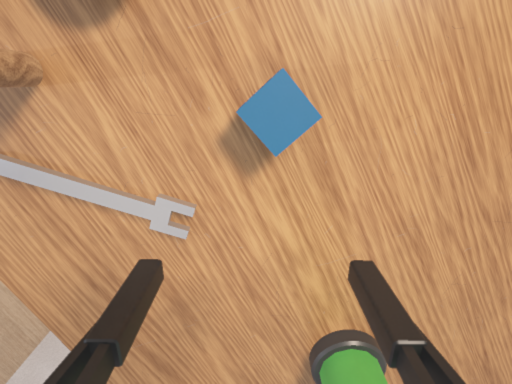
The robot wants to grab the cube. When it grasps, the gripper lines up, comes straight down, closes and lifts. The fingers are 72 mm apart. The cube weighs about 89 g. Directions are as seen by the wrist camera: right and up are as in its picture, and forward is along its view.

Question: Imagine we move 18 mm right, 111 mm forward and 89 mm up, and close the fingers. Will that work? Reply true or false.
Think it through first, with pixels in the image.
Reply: Open fingertips: [232, 115] and [325, 115]
Their height above the table: 42 mm
Way in: clear.
The fingers overlap it by 5 mm from their tips.
Width at the pads: 64 mm
Once gripped, the pads press on it head-on.
Weight: about 89 g
Center of mass: [277, 112], 1 mm horizontally from the middle of where it's gripped
The pads can hold that.
Answer: true
